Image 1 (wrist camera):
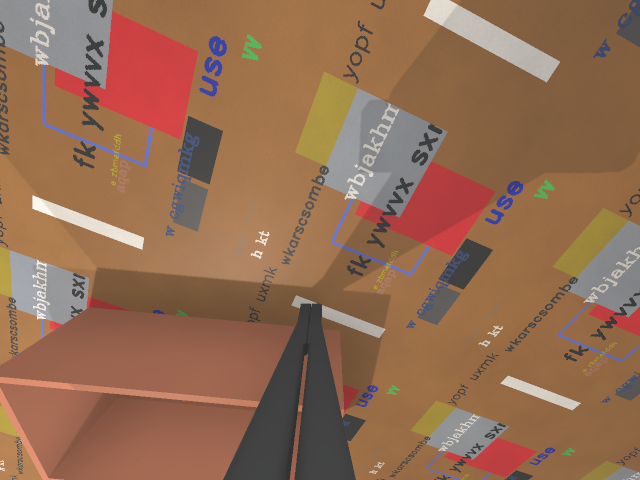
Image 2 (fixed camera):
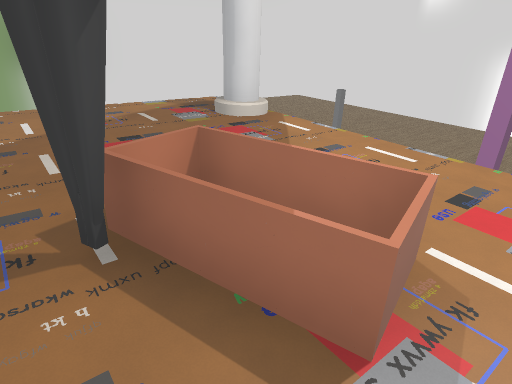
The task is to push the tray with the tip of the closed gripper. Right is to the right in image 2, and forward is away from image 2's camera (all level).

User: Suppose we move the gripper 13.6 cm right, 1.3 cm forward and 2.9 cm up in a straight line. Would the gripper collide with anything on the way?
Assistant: Yes
